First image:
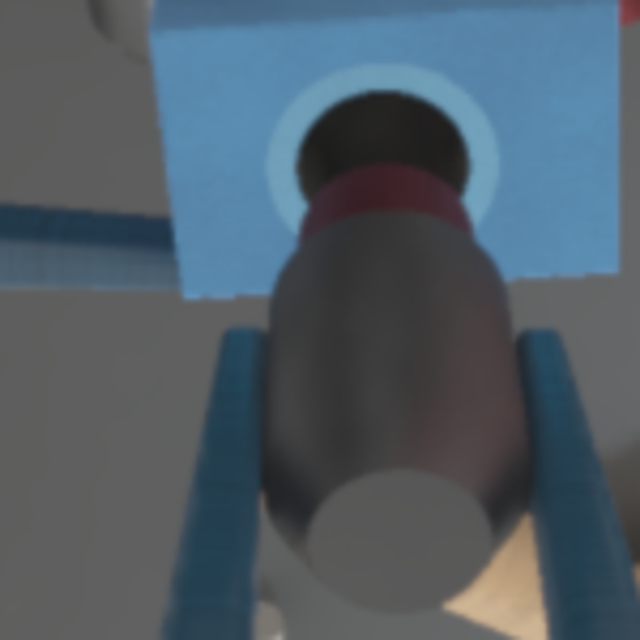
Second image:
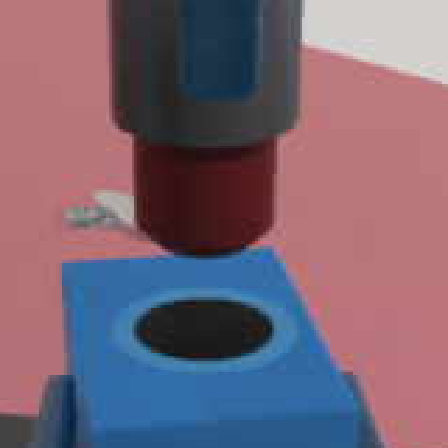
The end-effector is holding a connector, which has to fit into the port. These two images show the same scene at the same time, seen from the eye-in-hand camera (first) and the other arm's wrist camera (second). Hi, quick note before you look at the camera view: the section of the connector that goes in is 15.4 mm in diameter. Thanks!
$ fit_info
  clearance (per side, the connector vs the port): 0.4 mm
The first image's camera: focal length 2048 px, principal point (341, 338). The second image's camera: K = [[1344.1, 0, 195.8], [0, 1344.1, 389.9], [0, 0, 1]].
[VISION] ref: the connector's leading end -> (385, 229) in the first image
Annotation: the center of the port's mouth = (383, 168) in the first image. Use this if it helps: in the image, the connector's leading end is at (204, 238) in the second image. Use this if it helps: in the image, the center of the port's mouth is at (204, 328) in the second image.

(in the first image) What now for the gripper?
It's lined up and straight, so guide it straight in.
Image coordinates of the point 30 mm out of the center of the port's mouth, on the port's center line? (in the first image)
(391, 346)
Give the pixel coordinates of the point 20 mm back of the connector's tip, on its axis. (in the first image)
(391, 356)
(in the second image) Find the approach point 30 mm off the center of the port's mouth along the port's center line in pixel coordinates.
(204, 69)
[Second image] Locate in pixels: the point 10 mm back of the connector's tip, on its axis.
(204, 151)
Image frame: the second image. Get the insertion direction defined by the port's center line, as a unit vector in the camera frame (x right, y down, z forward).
[0.00, 0.87, 0.50]
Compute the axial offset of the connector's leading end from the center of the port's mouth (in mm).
11.2
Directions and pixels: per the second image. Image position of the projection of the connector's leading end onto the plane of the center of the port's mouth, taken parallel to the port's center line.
(204, 328)
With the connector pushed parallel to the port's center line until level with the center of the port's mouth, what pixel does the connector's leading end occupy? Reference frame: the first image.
(382, 168)
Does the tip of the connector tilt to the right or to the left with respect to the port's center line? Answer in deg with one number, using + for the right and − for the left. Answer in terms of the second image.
0
